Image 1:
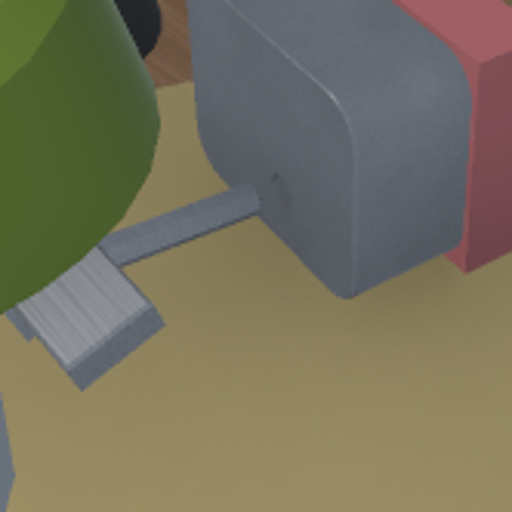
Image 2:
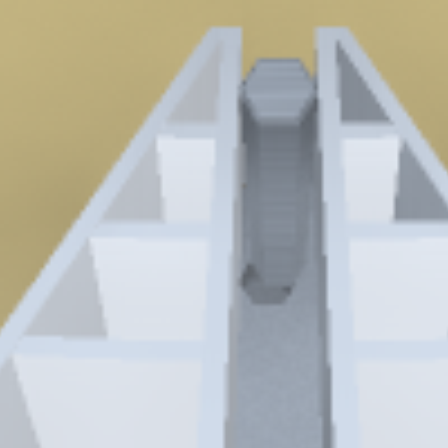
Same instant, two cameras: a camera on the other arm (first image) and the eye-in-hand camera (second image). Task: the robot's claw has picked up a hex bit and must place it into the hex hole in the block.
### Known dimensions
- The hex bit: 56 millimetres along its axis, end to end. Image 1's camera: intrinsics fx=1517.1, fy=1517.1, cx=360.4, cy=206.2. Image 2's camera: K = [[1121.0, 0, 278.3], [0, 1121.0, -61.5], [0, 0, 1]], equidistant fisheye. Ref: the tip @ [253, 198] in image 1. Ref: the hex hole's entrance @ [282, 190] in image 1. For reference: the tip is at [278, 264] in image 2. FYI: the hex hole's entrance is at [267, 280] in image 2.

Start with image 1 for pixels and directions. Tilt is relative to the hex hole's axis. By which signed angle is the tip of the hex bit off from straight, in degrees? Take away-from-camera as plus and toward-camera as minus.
+7.5°
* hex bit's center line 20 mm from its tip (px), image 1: [166, 231]
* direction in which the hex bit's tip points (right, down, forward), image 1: [0.78, -0.31, 0.55]
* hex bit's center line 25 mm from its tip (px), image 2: [278, 204]
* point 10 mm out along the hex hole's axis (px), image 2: [271, 252]
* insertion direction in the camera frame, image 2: [-0.06, 0.63, 0.78]
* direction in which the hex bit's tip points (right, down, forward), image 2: [0.00, 0.53, 0.85]
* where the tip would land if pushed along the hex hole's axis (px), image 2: [276, 280]
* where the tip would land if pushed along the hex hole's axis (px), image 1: [278, 187]
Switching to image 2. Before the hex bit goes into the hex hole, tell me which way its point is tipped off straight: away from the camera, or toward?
Away
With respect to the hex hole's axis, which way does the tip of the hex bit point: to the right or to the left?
right
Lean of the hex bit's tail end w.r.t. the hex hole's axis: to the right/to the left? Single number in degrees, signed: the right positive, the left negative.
-2.4
